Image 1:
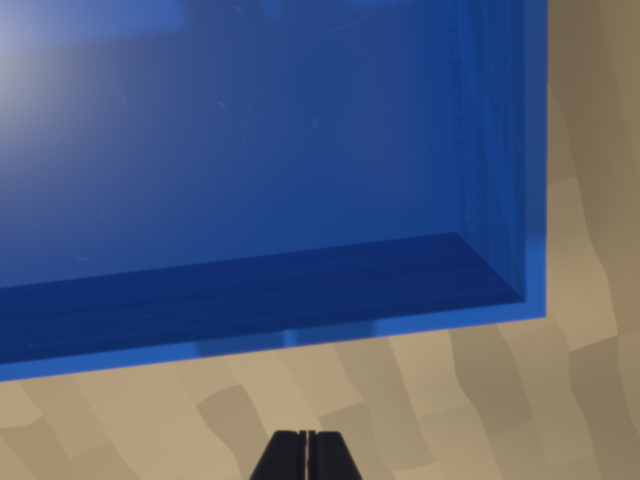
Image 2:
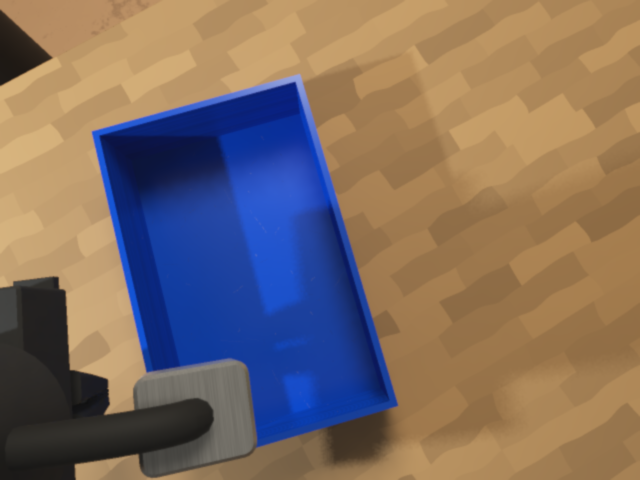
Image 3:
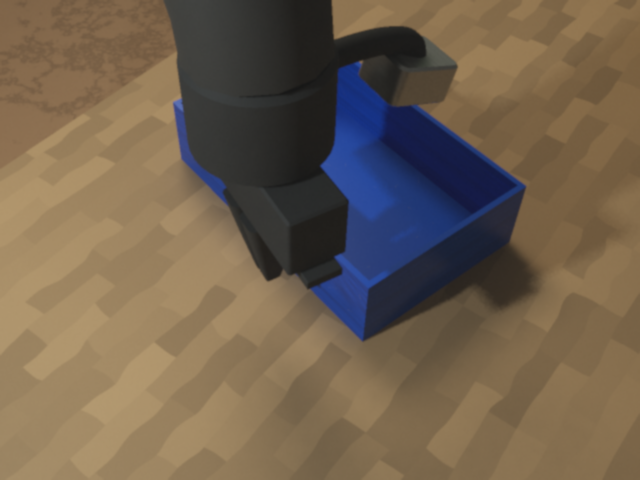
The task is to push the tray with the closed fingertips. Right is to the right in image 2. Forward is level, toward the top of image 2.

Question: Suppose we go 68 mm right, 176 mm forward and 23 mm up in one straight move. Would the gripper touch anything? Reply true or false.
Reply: true
